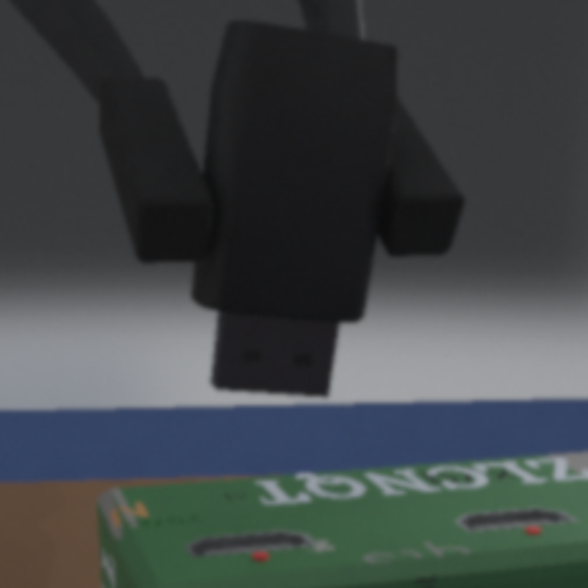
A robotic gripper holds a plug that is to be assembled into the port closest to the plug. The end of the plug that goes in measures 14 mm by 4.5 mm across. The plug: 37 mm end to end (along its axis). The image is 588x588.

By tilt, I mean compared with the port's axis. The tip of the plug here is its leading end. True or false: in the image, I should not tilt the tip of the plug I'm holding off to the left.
True
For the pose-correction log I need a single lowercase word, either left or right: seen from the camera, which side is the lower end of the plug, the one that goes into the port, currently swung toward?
left
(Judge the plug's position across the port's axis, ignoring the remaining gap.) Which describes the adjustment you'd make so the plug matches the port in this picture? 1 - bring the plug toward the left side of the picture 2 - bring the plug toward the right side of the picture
1
